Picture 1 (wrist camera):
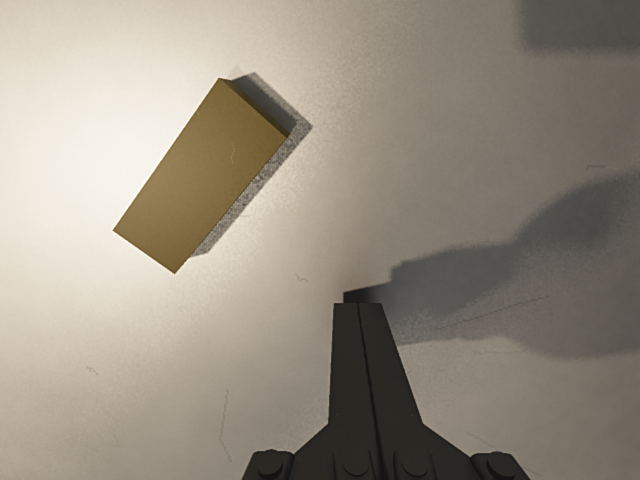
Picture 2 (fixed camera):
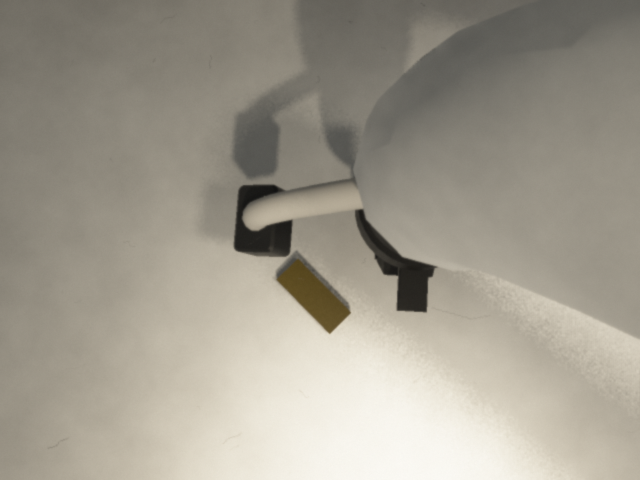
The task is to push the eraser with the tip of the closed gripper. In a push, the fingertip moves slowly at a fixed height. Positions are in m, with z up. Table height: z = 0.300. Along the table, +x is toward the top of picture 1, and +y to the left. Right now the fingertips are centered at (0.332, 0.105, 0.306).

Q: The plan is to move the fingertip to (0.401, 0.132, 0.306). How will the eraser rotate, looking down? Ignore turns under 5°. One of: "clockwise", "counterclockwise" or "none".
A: counterclockwise

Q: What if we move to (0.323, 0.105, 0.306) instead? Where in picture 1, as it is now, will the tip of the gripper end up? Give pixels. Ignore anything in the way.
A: (355, 354)

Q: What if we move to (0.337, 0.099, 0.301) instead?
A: (372, 312)

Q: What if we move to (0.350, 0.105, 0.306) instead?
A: (358, 286)
